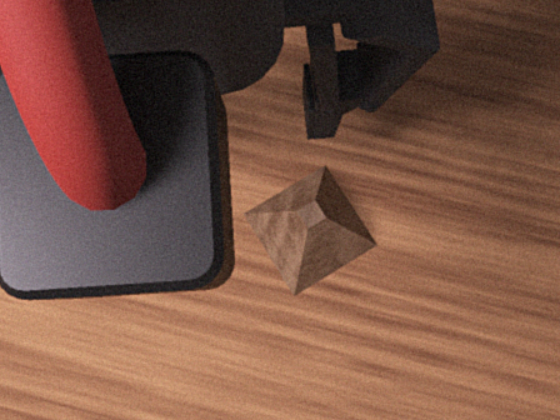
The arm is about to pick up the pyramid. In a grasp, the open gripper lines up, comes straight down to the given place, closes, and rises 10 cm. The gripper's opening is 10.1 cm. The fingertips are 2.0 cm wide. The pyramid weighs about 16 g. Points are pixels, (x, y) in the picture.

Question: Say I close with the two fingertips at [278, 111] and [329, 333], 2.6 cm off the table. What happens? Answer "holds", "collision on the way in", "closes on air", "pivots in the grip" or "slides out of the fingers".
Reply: slides out of the fingers
